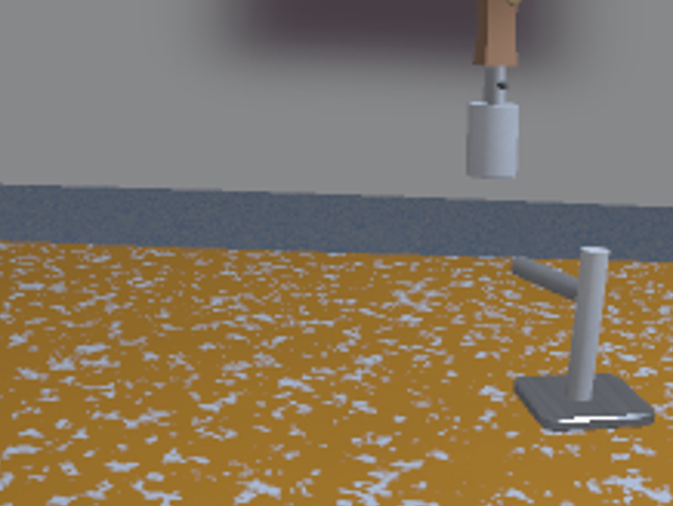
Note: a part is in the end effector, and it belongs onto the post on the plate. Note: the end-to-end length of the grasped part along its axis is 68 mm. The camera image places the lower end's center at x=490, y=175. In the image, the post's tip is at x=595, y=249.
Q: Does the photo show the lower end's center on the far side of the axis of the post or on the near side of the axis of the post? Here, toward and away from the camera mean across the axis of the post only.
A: near side

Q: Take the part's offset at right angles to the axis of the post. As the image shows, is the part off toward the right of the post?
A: No

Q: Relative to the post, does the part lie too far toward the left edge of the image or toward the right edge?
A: It lies too far toward the left edge.

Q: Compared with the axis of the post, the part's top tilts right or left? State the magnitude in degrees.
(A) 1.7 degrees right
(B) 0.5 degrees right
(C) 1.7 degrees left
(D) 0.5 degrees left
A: C
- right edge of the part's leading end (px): x=515, y=176
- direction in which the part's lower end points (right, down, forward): [-0.02, 0.98, 0.20]
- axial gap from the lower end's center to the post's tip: 20.3 mm
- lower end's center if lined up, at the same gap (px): x=603, y=174
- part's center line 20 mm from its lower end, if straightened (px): x=496, y=94
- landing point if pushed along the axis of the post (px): x=484, y=255
